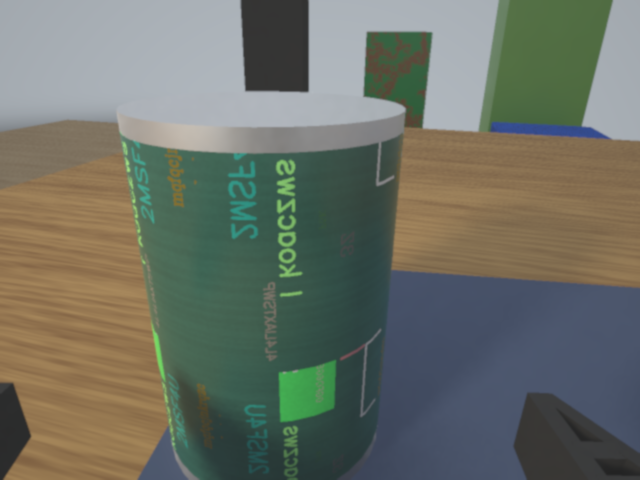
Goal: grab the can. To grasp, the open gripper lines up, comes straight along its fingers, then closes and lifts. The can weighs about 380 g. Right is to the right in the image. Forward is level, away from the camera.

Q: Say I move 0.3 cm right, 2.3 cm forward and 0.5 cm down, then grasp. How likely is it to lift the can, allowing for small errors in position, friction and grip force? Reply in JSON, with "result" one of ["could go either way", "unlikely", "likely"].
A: {"result": "unlikely"}
